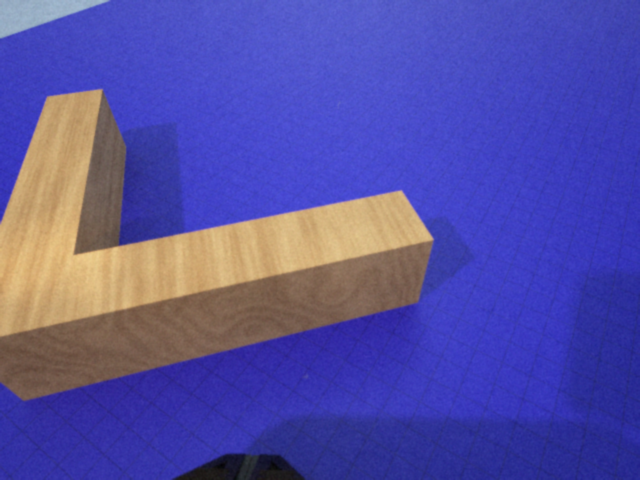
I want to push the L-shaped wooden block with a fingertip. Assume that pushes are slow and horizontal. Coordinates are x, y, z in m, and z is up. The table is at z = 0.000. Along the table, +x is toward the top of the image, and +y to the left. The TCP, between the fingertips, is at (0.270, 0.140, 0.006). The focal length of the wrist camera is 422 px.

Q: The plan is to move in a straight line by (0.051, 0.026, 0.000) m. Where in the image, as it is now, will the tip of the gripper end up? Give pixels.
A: (192, 301)

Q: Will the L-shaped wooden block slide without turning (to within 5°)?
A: Yes
